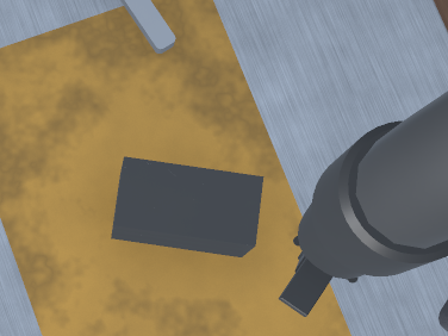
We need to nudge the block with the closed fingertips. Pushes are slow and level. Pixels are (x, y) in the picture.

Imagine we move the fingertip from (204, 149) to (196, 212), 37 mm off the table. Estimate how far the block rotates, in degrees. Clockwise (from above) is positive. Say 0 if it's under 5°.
26
